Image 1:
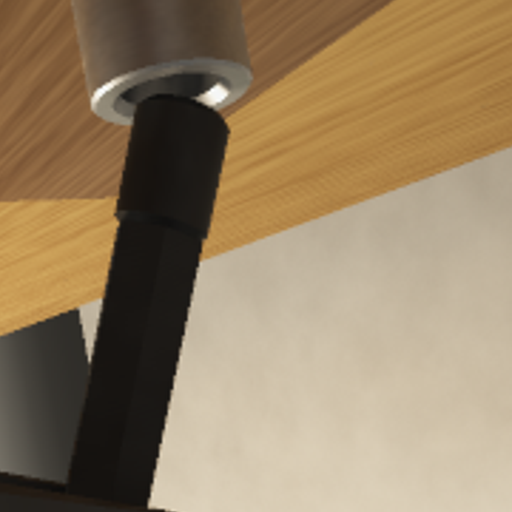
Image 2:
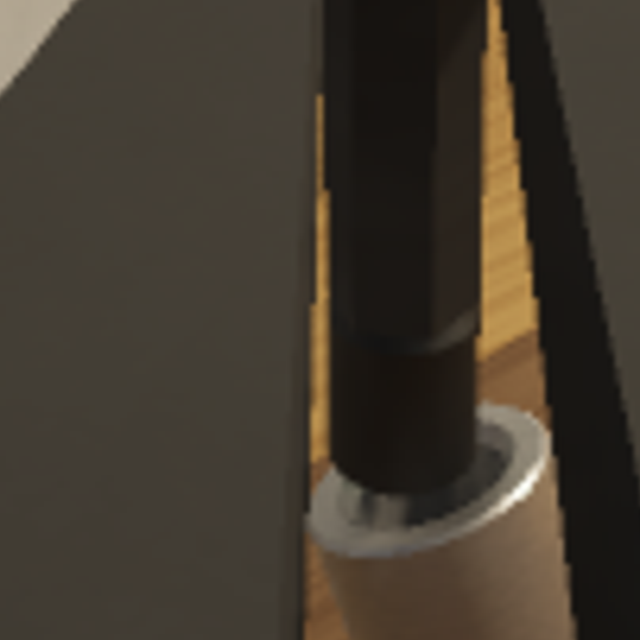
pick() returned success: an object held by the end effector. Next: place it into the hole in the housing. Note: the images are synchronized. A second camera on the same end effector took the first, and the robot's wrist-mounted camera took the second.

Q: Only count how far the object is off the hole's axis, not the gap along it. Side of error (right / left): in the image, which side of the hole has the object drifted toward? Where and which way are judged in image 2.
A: Left
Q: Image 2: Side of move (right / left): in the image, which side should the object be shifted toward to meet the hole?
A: Right
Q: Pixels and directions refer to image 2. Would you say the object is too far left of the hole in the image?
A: Yes
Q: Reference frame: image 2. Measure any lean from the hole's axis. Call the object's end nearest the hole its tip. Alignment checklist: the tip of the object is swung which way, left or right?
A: left
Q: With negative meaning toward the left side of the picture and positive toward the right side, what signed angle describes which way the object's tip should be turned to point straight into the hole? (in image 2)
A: +16°
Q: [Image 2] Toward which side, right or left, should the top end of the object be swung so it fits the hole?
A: left
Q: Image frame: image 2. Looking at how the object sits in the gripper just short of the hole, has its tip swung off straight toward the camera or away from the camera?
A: Its tip has swung 16° away from the camera.
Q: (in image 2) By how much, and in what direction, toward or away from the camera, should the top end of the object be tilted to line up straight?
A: 16° away from the camera
